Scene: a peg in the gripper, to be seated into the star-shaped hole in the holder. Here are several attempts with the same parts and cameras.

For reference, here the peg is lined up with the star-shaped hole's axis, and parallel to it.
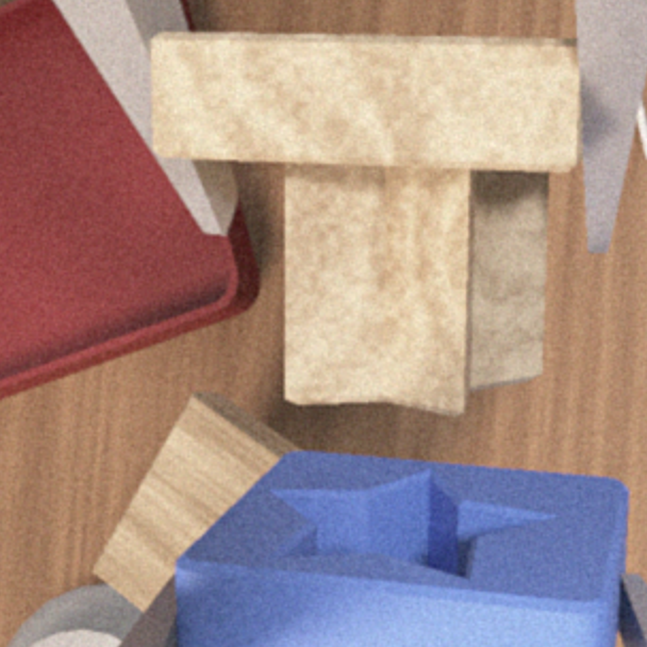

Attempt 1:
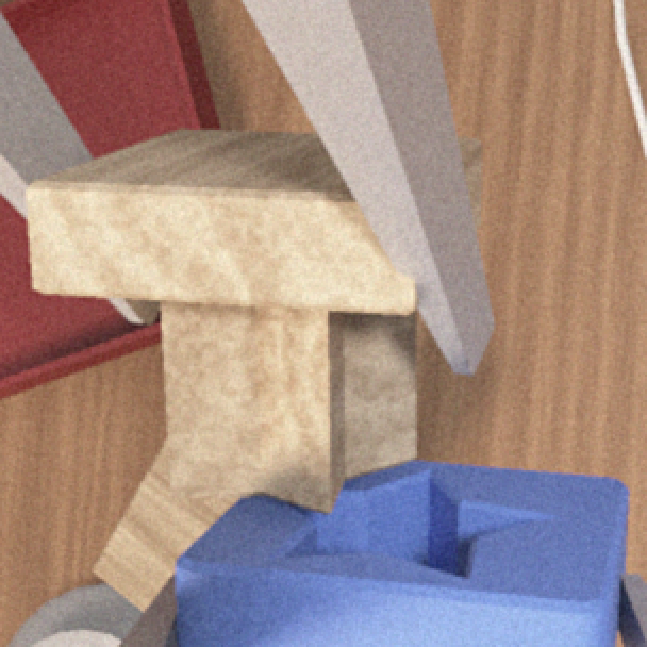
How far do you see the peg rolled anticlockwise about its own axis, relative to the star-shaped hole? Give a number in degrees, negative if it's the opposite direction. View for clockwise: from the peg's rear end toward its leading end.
0
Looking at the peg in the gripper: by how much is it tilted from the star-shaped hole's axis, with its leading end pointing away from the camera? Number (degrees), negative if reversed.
4
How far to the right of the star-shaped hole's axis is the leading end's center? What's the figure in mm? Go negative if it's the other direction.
-18.6
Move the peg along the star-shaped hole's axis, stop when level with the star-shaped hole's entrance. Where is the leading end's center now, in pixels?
(285, 489)
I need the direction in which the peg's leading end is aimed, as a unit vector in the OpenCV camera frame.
[0.00, 0.97, 0.26]
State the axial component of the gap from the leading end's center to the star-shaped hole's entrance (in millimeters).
3.5 mm
